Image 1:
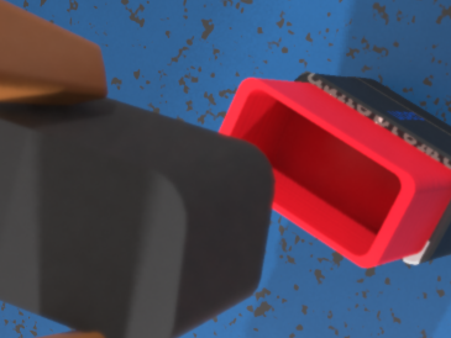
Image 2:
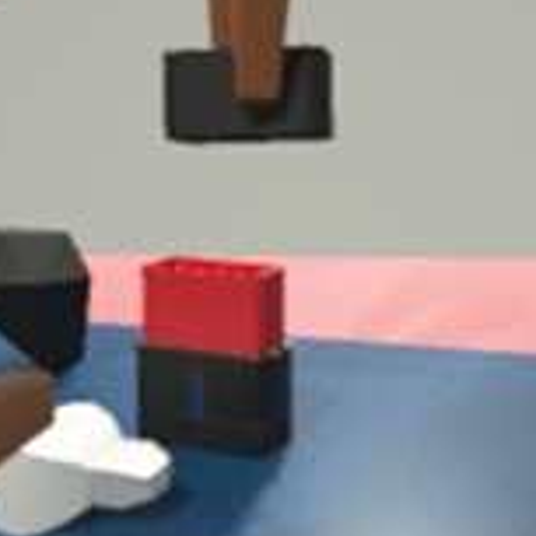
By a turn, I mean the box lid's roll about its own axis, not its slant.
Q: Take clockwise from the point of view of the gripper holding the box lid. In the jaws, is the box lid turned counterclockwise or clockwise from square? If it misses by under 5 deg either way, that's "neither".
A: clockwise
